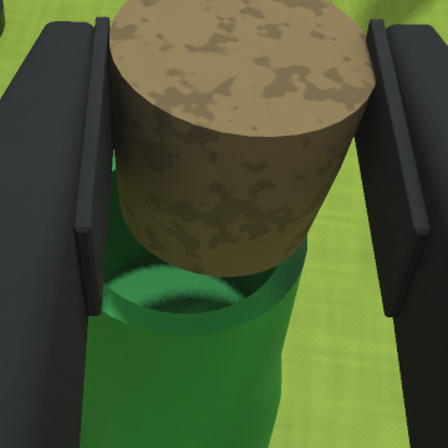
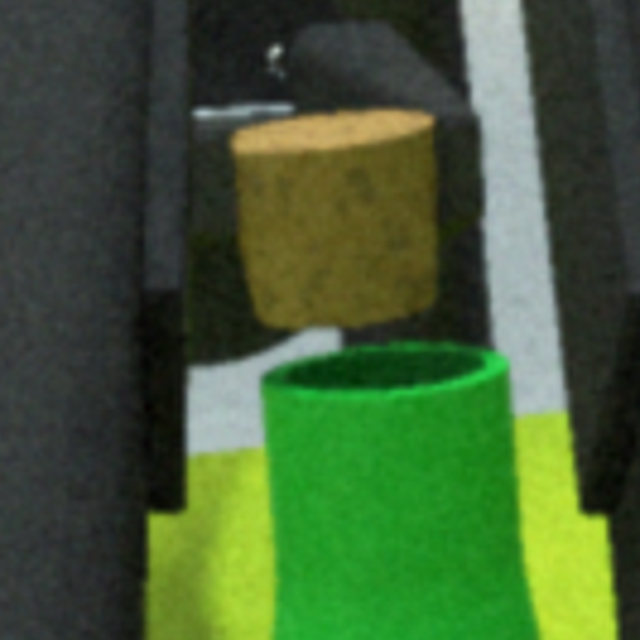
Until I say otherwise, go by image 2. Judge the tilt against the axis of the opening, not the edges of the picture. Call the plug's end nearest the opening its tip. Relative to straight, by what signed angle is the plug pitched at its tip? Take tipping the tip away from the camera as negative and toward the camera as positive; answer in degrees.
-3°
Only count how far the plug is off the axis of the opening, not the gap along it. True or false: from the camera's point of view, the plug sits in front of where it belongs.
False
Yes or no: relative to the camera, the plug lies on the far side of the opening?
Yes
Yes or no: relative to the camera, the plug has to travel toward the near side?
Yes
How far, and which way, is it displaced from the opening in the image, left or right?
4.9 mm left
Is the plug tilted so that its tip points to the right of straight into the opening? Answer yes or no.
yes
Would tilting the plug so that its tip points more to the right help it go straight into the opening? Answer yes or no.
no
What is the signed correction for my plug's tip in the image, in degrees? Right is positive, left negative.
-2°
